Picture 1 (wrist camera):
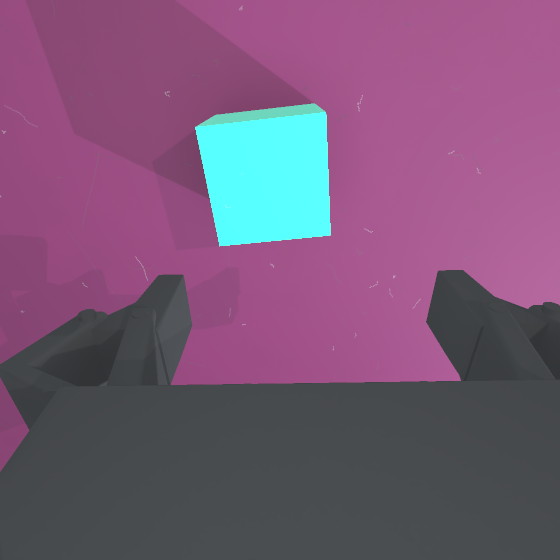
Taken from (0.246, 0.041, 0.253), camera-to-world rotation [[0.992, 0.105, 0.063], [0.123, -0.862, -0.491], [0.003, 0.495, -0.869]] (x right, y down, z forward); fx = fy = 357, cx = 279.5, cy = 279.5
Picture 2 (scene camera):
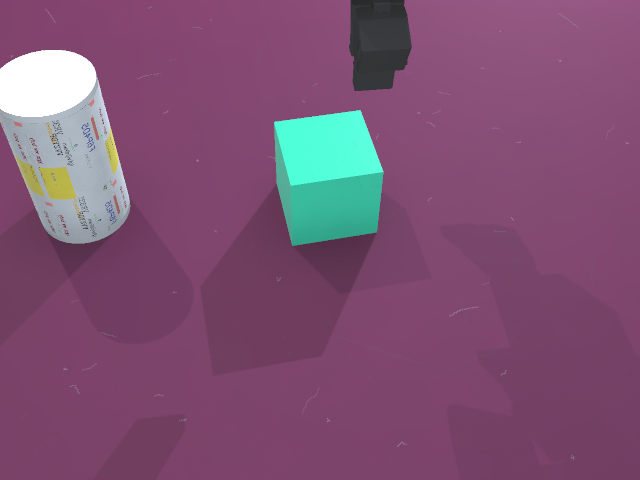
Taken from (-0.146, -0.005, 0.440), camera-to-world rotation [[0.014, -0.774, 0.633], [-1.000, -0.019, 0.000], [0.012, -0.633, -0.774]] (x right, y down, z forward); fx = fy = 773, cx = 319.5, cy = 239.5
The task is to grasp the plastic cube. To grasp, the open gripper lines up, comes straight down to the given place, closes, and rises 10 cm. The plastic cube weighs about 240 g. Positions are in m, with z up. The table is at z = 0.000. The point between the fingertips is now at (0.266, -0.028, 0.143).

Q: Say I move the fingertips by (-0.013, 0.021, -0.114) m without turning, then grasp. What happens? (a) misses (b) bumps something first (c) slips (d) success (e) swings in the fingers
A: d

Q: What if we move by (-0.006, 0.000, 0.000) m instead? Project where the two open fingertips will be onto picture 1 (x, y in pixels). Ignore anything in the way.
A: (171, 299) and (415, 296)

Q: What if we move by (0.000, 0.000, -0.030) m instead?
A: (203, 264) and (406, 260)
